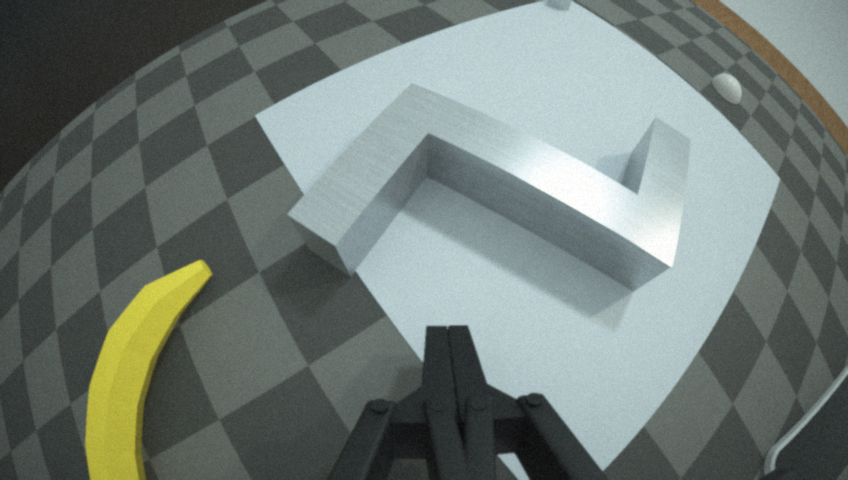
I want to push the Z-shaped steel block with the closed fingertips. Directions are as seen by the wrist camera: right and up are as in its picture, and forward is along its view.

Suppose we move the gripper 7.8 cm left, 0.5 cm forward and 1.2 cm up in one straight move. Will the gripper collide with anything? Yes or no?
No
